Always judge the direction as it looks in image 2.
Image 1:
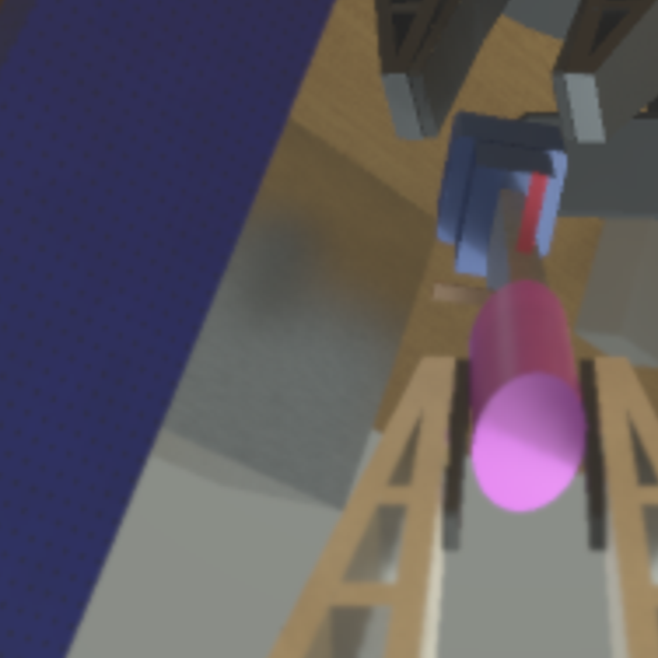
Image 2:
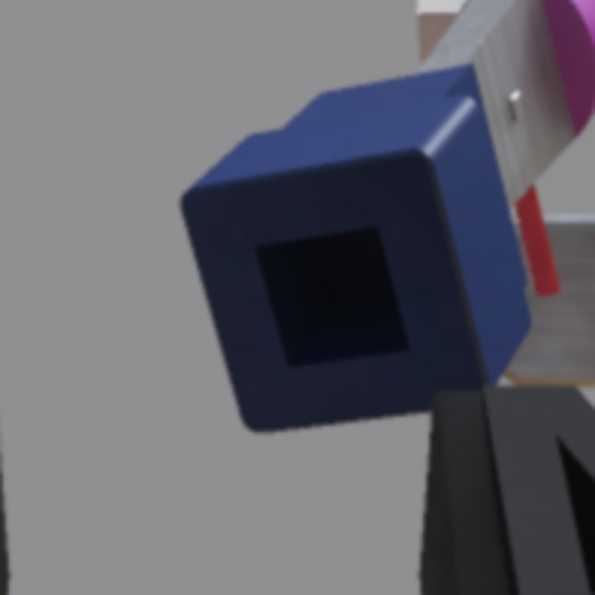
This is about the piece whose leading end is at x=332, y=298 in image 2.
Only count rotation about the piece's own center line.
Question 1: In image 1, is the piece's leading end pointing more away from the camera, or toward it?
away
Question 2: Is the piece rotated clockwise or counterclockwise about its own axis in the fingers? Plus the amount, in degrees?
counterclockwise, 11 deg
